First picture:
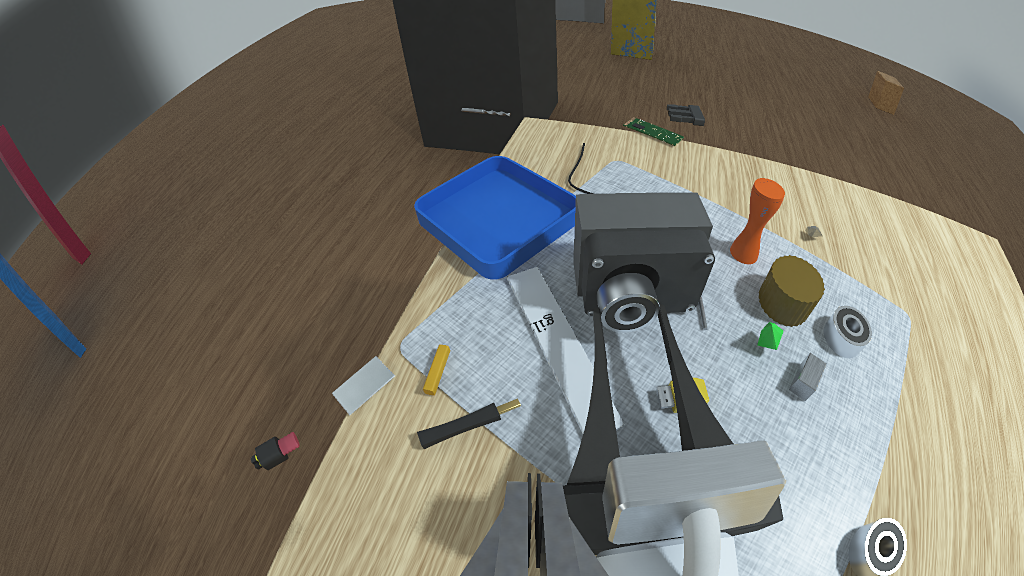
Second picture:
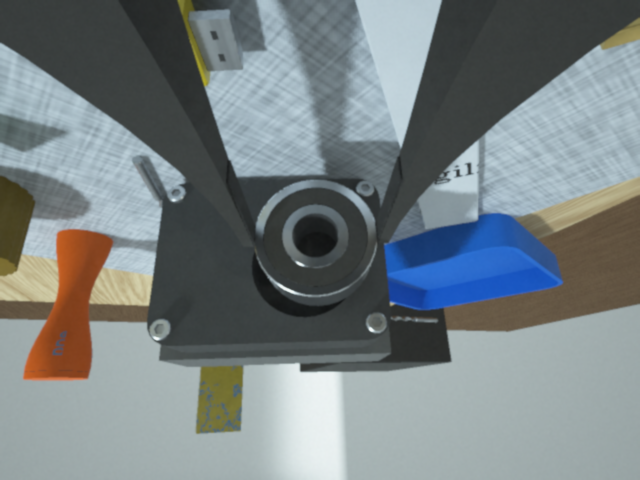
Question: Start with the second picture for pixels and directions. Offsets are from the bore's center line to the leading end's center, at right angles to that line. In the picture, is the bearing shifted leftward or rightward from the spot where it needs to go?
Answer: It's shifted rightward.

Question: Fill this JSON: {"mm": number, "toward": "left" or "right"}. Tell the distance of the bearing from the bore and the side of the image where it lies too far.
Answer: {"mm": 5, "toward": "right"}

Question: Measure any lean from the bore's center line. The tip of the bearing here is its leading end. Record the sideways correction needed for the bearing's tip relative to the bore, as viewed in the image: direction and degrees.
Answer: Left, 2°

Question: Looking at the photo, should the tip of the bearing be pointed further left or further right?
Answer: It should be pointed further left.

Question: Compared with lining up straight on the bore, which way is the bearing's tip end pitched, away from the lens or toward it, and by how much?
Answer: Away from the lens, 3°

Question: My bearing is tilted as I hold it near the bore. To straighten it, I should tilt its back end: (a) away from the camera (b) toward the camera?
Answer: a

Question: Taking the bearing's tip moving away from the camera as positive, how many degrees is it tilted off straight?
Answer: 3°

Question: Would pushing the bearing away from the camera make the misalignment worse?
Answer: Yes
